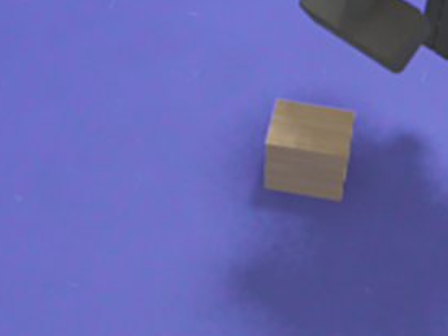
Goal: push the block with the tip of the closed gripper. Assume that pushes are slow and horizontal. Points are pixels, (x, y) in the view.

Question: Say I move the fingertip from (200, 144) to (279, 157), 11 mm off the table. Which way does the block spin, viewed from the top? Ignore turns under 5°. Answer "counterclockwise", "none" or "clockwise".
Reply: none
